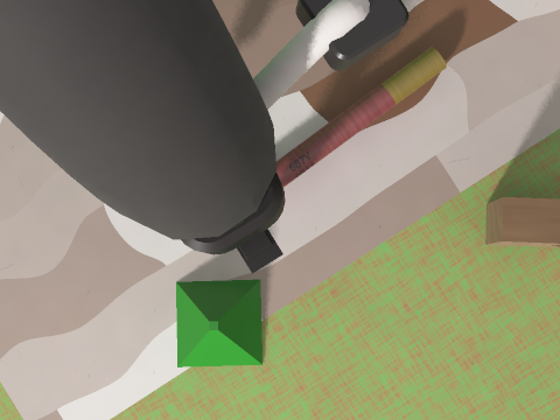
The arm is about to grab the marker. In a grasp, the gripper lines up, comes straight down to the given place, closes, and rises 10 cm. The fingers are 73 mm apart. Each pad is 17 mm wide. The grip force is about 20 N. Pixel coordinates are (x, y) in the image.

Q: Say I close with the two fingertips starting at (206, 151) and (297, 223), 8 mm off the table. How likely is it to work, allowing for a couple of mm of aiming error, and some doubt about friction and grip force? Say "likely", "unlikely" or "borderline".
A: borderline
